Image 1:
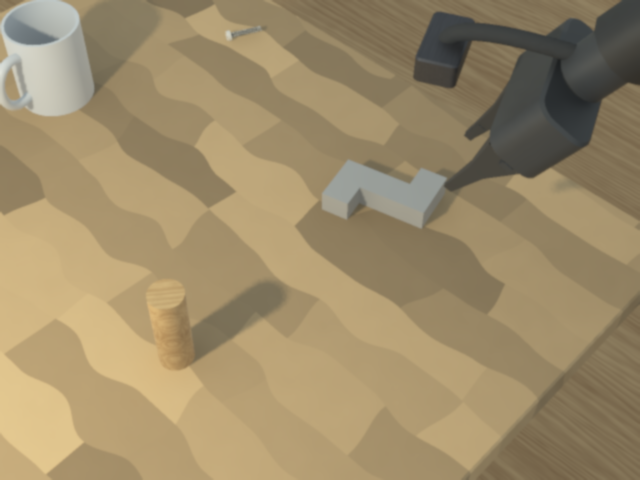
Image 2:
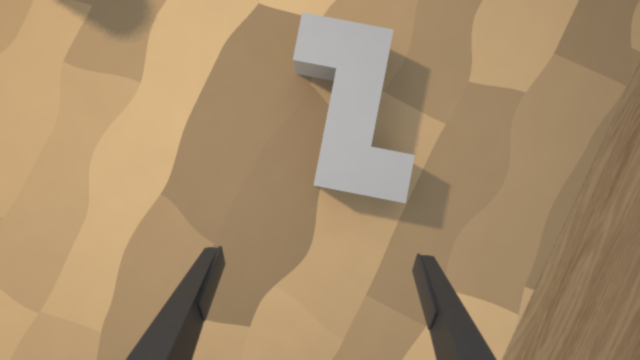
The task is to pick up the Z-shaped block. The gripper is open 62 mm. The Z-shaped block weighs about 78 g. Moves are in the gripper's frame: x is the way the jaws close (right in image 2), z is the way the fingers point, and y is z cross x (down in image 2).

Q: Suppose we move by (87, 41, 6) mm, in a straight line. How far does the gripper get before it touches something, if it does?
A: All the way

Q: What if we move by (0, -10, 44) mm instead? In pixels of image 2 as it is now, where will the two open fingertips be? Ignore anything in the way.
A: (249, 160) and (395, 165)

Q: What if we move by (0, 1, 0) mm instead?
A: (224, 257) and (413, 264)

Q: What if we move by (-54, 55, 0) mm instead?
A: (115, 338) and (260, 344)
